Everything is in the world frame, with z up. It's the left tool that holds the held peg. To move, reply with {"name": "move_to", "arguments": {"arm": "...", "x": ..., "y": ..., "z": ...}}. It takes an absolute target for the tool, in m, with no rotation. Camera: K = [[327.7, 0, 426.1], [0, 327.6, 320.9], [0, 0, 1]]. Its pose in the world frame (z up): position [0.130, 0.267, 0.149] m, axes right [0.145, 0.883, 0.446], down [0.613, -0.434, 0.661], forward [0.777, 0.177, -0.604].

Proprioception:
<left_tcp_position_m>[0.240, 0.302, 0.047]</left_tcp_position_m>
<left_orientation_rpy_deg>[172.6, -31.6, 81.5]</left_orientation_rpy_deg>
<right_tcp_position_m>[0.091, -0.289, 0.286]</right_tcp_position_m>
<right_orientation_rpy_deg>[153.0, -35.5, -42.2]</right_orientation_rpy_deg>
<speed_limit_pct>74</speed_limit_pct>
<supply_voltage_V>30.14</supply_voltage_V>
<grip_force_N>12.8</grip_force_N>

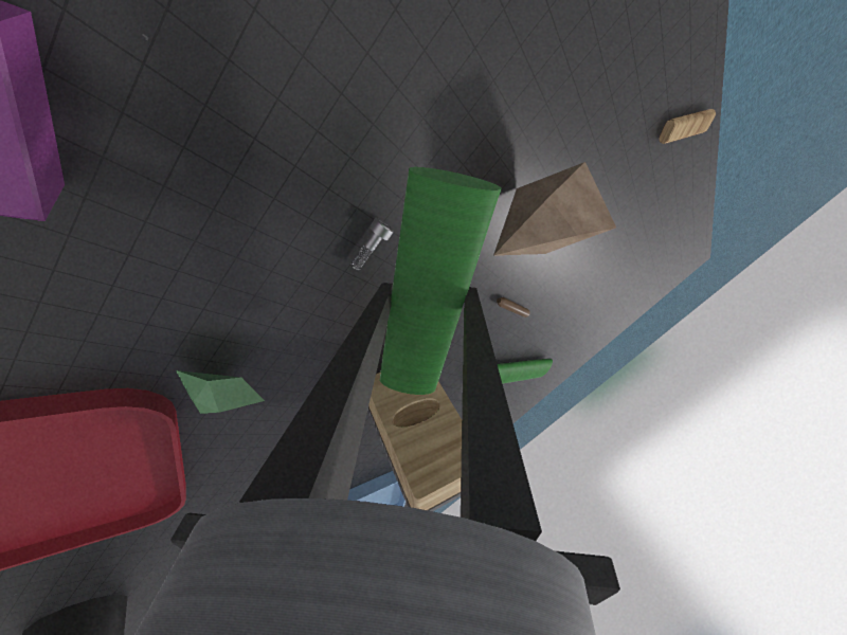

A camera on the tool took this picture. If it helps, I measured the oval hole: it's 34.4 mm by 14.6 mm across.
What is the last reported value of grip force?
12.8 N

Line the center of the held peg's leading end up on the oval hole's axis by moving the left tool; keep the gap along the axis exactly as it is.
{"name": "move_to", "arguments": {"arm": "left", "x": 0.242, "y": 0.310, "z": 0.045}}

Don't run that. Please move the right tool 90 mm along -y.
{"name": "move_to", "arguments": {"arm": "right", "x": 0.091, "y": -0.379, "z": 0.286}}
